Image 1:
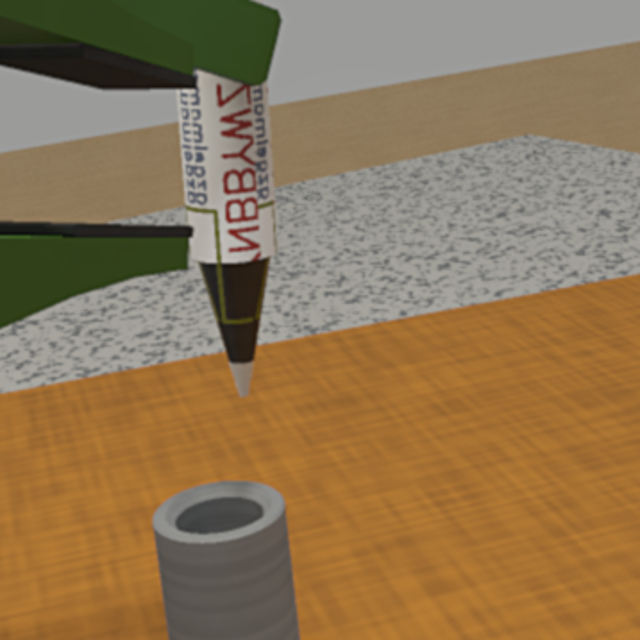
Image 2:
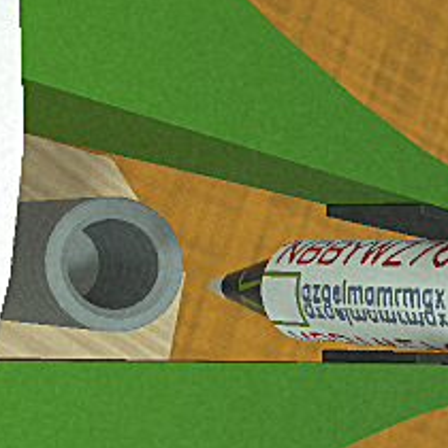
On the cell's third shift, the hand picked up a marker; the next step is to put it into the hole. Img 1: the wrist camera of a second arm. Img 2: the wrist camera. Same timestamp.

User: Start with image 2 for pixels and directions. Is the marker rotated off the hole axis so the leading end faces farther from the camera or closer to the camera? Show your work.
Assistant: If it were straight, the marker would be seen about 28° from end-on
It's seen about 31° from end-on
Its rear end leans 31 - 28 = 3° farther from the camera, so its leading end points closer to the camera
Answer: closer

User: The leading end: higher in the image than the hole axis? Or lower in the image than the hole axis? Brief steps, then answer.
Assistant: Leading end at (211, 285), hole at (118, 264)
Gap along the axis ≈ 18.6 mm
Pushed straight in, it lands at (152, 283)
Its miss has a component of 17.3 px down in the image
Scale that way ≈ 6.28 px/mm
Offset = 17.3 / 6.28 = 2.8 mm
Answer: lower

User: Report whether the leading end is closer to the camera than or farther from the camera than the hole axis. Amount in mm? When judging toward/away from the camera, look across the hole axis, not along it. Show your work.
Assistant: Image 2: leading end at (211, 285), hole at (118, 264)
Image 1: leading end at (243, 395), hole at (218, 508)
Let g be the gap along the axis, d the offset away from image 2's camera, and s the offset downward in image 2
s ≈ 2.8 mm
In image 2 it looks 12.6 mm out along the axis: 0.41 g + 0.91 d - 0.02 s = 12.6
In image 1 it looks 16.8 mm out along the axis: 0.9 g + 0.19 d - 0.38 s = 16.8
Solving: g = 18.7 mm, d = 5.5 mm
Answer: farther, 5.5 mm
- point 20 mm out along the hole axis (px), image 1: (204, 392)
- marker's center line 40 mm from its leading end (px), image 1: (226, 146)
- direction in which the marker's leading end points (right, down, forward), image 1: [0.05, 0.98, 0.20]
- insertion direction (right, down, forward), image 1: [0.09, 0.97, 0.23]
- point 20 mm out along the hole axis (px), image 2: (180, 265)
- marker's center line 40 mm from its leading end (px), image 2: (383, 292)
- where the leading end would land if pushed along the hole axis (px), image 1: (256, 502)
